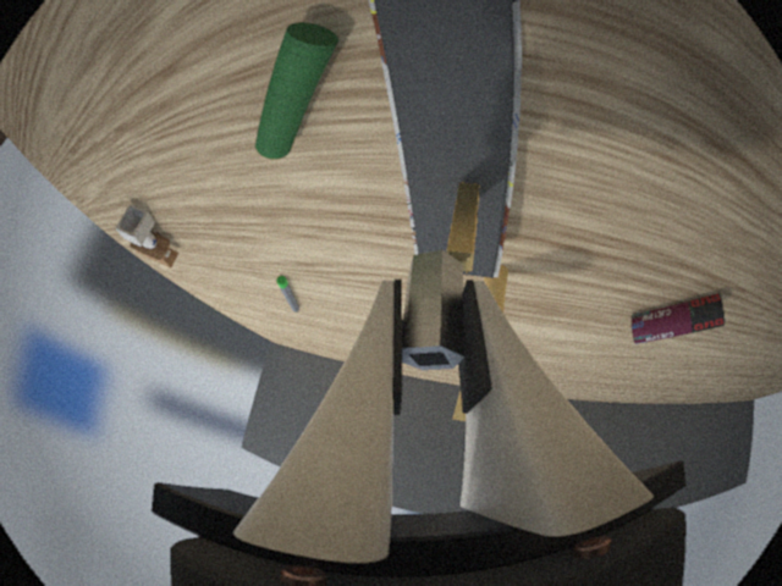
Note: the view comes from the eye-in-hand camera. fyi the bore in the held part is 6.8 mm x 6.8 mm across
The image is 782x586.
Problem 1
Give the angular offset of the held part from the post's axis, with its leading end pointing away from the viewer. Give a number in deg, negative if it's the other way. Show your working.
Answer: If it were straight, the held part would be seen about 51° from end-on
It's seen about 50° from end-on
Its rear end leans 51 - 50 = 1° toward the viewer, so its leading end points away from the viewer
Answer: 1
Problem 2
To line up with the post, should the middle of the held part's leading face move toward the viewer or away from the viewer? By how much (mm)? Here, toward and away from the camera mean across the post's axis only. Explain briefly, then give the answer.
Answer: Leading end at [434, 267], post at [458, 265]
Gap along the axis ≈ 1.5 mm
Pushed straight on, it lands at [436, 263]
Its miss has a component of 1.7 px away from the viewer
Scale that way ≈ 2.74 px/mm
Offset = 1.7 / 2.74 = 0.6 mm
Answer: 0.6 mm toward
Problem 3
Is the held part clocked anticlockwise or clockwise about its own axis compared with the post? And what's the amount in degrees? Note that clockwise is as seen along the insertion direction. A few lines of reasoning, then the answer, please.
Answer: Across its leading end, its midline runs from [410, 271] to [461, 263]
Matched to the post, that would run from [408, 268] to [461, 267]
So it's rolled about 14° anticlockwise
Answer: 14 degrees anticlockwise
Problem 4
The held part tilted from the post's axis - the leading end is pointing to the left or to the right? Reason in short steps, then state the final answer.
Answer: Leading end at [434, 267]
20 mm back along its center line: [430, 346]
If it were straight, that would be at [416, 344]
The difference has a component of 14.5 px to the right
At about 5.07 px/mm, that's 14.5 / 5.07 = 2.9 mm
Its rear end leans asin(2.9 / 20) = 8° that way, so its leading end points to the left
Answer: left
